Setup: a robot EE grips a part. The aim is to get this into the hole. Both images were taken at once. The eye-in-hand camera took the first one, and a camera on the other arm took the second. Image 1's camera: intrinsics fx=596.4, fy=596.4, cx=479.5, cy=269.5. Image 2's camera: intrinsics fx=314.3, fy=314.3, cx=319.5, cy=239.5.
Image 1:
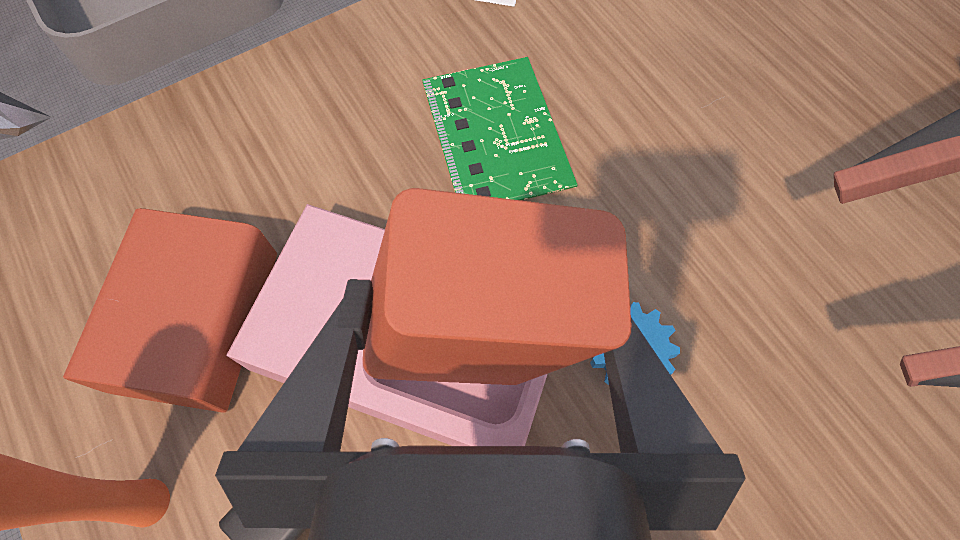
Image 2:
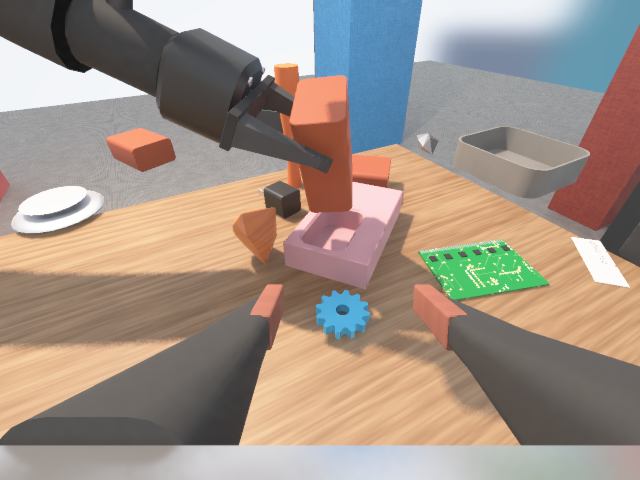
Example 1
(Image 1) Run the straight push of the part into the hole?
Not yet. Tilt the part's upper end 14° left and 5° toward the top of the picture, pivoting on its leading end. Roll it 19° clockwise, as seen from its upper end. Then guide it straight in.
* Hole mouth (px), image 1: (451, 355)
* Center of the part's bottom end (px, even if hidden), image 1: (448, 332)
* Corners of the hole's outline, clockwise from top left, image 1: (399, 287), (540, 335), (509, 429), (360, 375)
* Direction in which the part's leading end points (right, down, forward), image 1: [-0.24, 0.29, 0.93]
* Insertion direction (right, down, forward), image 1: [0.00, 0.39, 0.92]
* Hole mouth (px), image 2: (333, 225)
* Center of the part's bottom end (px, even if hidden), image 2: (331, 187)
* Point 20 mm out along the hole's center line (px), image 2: (333, 205)
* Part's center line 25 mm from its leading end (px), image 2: (328, 162)
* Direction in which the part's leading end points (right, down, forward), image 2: [0.13, 0.62, 0.78]
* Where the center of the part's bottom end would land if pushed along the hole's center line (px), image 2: (331, 225)
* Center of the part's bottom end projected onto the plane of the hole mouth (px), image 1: (453, 360)

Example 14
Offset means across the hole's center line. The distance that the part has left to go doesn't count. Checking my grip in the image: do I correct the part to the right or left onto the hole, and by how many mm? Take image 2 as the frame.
Right, 2 mm

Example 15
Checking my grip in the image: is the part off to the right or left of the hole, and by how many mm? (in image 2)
Left, 2 mm
